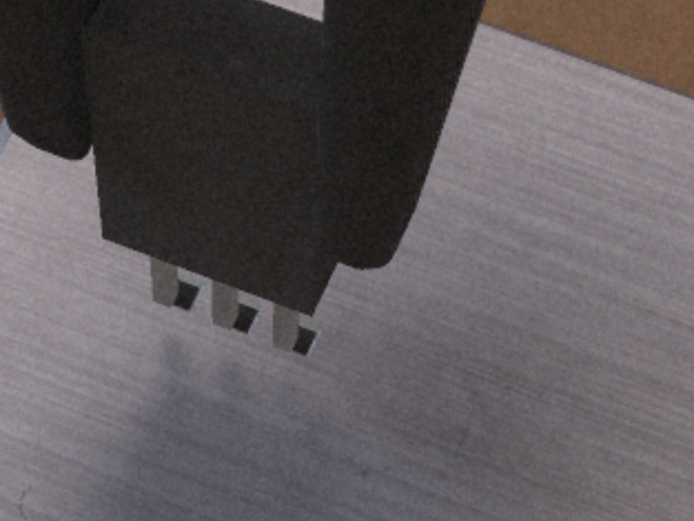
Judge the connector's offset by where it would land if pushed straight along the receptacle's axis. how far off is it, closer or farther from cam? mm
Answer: closer, 2 mm
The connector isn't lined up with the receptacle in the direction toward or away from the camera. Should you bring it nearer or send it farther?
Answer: Farther
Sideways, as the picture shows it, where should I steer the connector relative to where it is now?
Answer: Further right
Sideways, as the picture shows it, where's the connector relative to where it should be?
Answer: Too far left
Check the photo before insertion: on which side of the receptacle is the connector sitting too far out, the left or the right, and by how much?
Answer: The left, 1 mm
